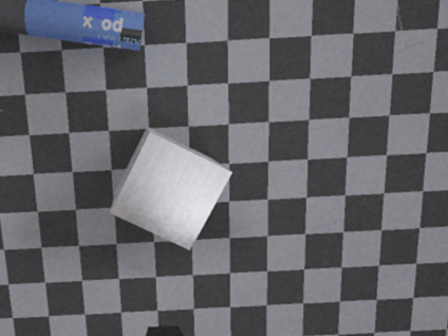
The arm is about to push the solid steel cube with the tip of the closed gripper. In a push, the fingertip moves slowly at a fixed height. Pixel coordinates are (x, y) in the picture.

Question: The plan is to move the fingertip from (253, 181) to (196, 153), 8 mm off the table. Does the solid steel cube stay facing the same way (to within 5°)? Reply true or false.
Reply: false

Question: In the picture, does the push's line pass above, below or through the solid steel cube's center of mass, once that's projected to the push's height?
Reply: Above it
